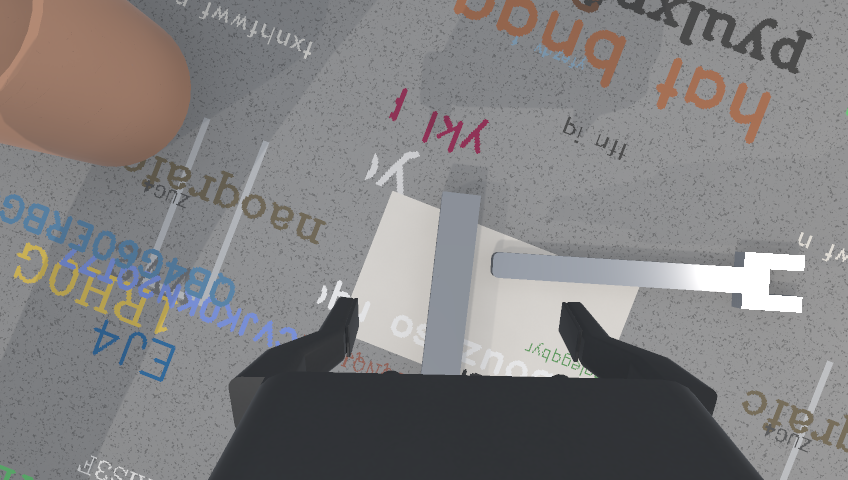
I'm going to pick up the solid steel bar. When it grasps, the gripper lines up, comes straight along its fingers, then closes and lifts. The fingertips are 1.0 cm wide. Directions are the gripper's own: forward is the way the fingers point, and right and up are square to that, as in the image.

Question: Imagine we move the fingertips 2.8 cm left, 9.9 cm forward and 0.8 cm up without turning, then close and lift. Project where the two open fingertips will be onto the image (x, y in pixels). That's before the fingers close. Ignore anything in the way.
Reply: [332, 201] and [454, 203]

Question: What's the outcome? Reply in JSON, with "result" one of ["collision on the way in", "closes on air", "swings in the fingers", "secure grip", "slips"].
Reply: {"result": "collision on the way in"}
